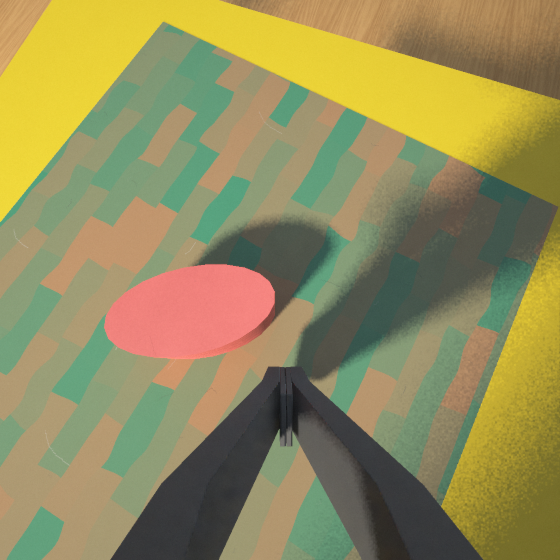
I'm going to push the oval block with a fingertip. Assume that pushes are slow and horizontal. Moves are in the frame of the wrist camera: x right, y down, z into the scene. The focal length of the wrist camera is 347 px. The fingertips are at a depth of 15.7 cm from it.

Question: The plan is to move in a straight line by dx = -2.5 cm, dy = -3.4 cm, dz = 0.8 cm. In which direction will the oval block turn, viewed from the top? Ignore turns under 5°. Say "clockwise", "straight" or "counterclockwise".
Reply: counterclockwise

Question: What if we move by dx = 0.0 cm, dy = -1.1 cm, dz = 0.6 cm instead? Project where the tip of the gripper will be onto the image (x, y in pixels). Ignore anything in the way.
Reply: (284, 360)

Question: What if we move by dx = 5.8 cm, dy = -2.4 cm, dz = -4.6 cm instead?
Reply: (465, 359)
